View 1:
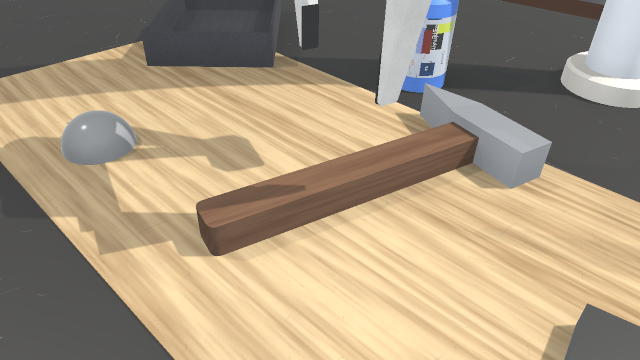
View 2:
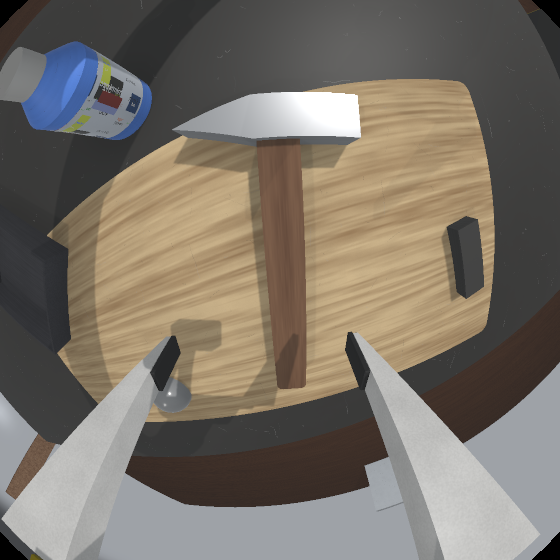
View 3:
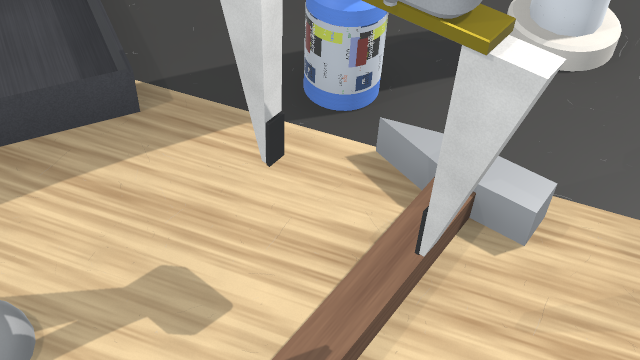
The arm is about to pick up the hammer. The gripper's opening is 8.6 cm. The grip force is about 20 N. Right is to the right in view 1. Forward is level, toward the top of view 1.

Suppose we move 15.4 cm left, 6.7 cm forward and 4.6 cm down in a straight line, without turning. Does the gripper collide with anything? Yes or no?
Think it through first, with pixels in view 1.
Path of the gripper's tip: (343, 72) to (140, 88)
Height above the table: 8.3 cm to 3.7 cm
Nothing is in the way.
Answer: No
